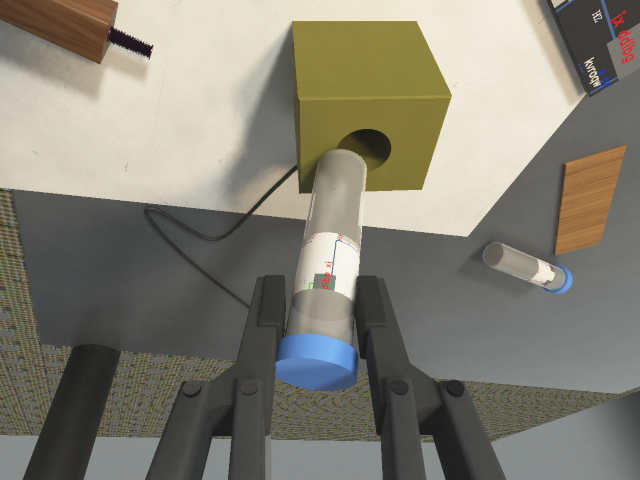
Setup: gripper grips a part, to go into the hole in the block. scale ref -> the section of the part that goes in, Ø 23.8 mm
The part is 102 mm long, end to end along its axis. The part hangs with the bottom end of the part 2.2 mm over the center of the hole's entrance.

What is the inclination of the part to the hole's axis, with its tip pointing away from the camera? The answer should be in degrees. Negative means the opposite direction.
2
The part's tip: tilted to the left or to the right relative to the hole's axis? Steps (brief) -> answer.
Tip at (342,167)
50 mm back along its center line: (330,250)
If it were straight, that would be at (355,251)
The difference has a component of 24.2 px to the left
At about 2.46 px/mm, that's 24.2 / 2.46 = 9.8 mm
Its back end leans asin(9.8 / 50) = 11° that way, so its tip points to the right
So: right
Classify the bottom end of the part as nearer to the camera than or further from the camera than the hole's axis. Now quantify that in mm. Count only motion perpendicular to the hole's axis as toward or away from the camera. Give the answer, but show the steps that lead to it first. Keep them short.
Tip at (342,167), hole at (363,152)
Gap along the axis ≈ 2.2 mm
Pushed straight in, it lands at (341,164)
Its miss has a component of 7.5 px further from the camera
Scale that way ≈ 1.59 px/mm
Offset = 7.5 / 1.59 = 4.7 mm
So: 4.7 mm further
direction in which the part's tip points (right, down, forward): [0.13, -0.78, 0.61]
